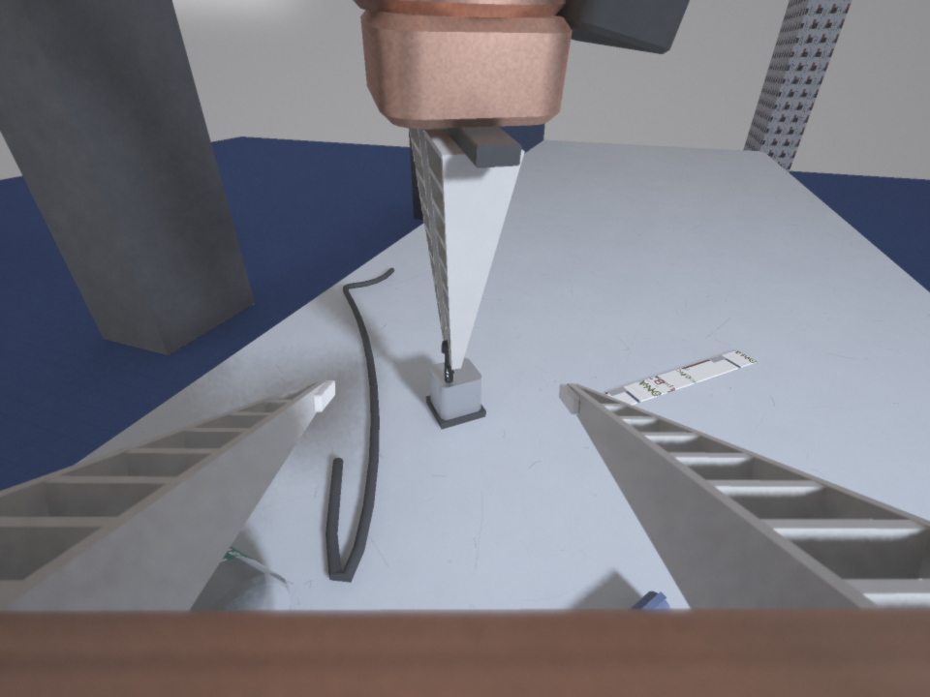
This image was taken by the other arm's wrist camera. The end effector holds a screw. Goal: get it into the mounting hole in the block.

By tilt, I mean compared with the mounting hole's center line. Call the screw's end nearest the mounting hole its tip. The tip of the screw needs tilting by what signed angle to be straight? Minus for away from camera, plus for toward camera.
+7°

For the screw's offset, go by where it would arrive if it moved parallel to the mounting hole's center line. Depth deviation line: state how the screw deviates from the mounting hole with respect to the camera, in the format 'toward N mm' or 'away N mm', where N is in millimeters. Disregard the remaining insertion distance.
toward 9.4 mm
